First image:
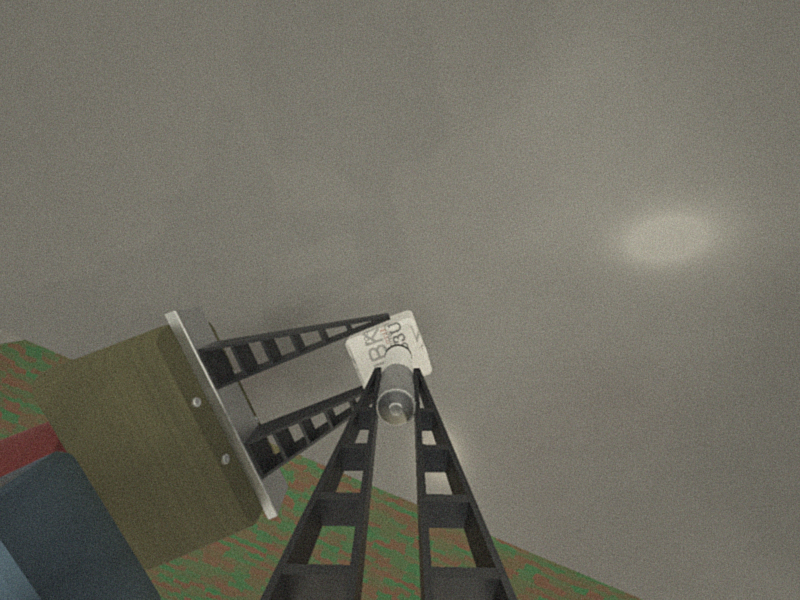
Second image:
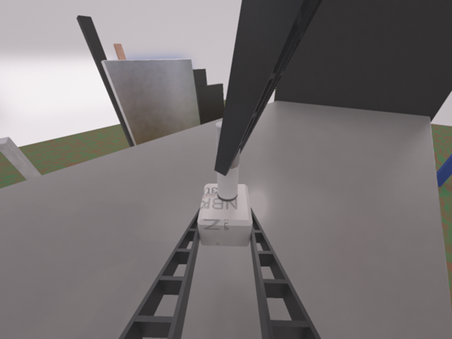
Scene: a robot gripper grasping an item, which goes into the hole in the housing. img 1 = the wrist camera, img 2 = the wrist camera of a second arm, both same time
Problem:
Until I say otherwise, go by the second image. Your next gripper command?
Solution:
It's lined up and straight, so slide it straight in.
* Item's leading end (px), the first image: (398, 358)
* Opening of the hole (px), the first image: (398, 357)
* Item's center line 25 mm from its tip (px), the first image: (397, 378)
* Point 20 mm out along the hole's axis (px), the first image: (397, 372)
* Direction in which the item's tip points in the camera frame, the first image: [0.01, -0.15, 0.99]
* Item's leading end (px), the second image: (227, 192)
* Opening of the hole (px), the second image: (227, 194)
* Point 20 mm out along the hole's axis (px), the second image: (227, 171)
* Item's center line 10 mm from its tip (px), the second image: (227, 181)
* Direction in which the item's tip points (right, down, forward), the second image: [-0.01, 0.83, 0.55]
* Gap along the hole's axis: 1.7 mm
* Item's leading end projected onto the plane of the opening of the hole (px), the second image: (227, 194)
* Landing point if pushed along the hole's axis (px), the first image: (398, 357)
